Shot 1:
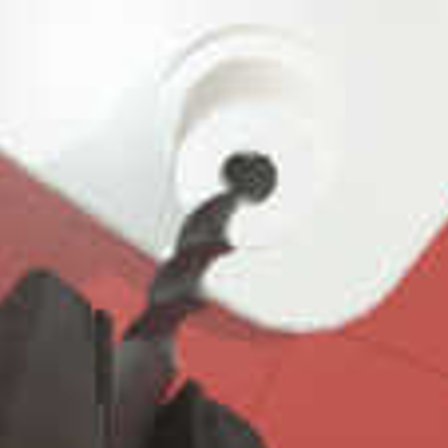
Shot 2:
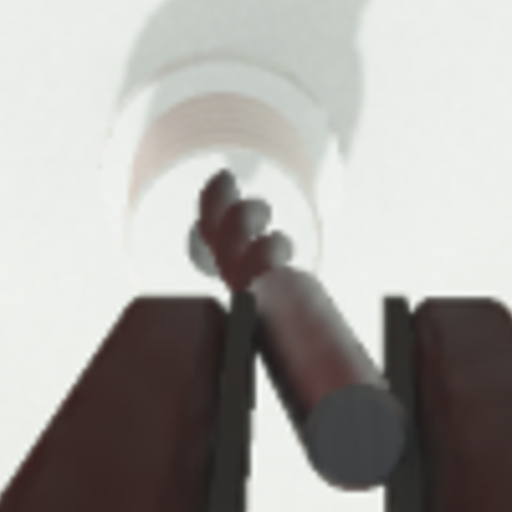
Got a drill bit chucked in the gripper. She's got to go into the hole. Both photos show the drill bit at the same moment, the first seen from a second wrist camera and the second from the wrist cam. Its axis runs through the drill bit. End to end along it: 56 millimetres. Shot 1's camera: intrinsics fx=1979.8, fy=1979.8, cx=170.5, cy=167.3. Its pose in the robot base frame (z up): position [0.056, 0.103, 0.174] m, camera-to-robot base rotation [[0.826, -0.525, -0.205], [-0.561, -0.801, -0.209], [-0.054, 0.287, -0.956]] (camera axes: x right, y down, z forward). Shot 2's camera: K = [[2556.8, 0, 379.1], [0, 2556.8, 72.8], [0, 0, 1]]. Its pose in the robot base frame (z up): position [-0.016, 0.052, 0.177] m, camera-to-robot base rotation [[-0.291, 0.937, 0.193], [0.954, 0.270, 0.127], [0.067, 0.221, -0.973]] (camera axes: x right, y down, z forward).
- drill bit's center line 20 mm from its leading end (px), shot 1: (173,306)

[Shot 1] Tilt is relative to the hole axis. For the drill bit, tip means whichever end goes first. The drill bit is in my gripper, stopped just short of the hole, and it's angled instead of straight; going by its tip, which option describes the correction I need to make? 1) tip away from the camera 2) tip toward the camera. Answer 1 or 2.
1

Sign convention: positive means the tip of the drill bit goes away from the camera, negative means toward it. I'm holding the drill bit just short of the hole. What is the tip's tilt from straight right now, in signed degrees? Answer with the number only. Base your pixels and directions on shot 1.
-2
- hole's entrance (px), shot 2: (223,244)
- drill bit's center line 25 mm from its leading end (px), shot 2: (271,286)
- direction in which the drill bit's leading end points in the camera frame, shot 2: [-0.15, -0.12, 0.98]

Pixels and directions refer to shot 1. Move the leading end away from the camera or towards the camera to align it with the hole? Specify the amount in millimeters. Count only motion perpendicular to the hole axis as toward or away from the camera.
2.5 mm towards

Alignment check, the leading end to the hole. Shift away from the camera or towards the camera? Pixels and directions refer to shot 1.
towards
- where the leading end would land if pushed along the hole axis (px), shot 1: (221,205)
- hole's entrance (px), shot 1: (248,177)

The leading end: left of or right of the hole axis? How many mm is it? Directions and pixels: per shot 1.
1.9 mm left

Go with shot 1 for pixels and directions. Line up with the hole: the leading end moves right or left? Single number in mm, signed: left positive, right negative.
-1.9
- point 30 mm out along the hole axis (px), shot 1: (240,312)
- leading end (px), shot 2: (225,204)
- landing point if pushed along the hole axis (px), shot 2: (225,195)

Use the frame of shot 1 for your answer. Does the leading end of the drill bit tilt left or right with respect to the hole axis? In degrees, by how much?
8 degrees right

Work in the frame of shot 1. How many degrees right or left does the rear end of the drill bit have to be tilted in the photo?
8° right.
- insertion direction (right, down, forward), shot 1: [0.05, -0.29, 0.96]
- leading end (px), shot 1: (220,212)
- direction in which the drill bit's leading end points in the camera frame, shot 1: [0.19, -0.30, 0.93]
